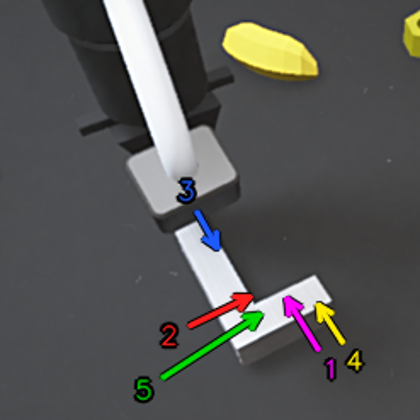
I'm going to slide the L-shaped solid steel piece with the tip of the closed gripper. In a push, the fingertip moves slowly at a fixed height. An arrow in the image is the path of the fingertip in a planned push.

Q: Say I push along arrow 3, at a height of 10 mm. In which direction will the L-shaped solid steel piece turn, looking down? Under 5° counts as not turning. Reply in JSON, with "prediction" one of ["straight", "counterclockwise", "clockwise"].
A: {"prediction": "straight"}
